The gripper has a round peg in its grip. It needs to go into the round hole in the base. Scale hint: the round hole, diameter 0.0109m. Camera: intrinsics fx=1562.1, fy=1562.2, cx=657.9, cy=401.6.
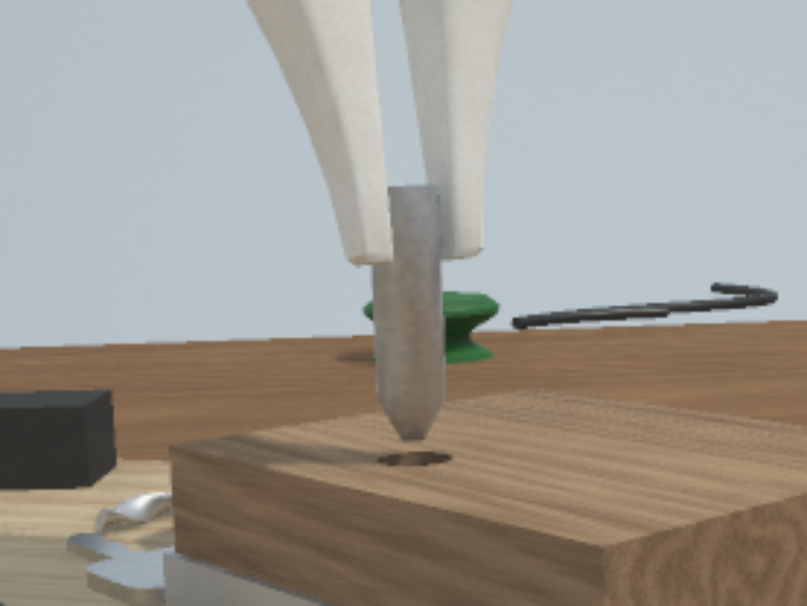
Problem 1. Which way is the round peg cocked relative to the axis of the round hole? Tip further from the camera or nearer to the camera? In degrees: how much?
Nearer, 0.1°
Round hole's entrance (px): (414, 458)
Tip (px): (413, 439)
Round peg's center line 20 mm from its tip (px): (407, 300)
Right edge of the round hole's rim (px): (452, 457)
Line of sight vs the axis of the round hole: 79.1°
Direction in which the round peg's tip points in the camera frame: [0.01, 0.99, 0.16]
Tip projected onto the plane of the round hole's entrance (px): (414, 458)
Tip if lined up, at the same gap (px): (414, 440)
